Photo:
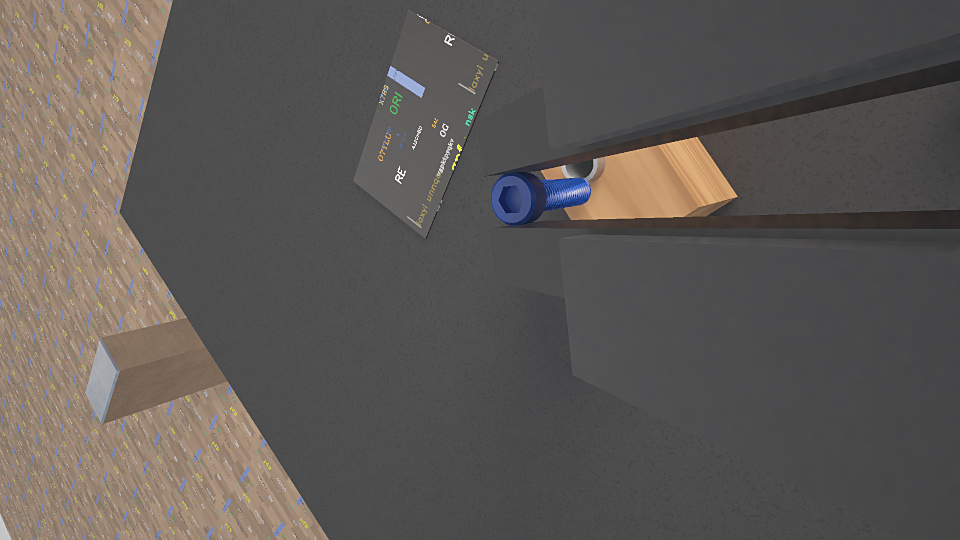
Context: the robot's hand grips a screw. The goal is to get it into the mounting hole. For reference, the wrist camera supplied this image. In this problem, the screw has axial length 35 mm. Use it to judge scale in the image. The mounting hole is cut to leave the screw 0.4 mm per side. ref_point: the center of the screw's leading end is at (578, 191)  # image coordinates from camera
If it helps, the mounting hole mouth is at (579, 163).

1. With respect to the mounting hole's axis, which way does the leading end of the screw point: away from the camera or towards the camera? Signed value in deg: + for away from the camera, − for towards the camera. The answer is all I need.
0
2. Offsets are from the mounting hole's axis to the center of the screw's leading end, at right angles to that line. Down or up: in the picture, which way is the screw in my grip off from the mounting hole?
down
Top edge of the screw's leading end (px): (578, 177)
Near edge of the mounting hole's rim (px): (593, 162)
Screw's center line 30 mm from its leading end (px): (523, 198)
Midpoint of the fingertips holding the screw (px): (513, 199)
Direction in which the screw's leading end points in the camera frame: [0.58, -0.16, 0.80]
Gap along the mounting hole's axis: 1.9 mm
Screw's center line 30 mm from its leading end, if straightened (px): (523, 198)
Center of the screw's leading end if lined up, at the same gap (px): (576, 163)
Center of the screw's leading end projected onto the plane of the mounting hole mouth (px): (581, 191)
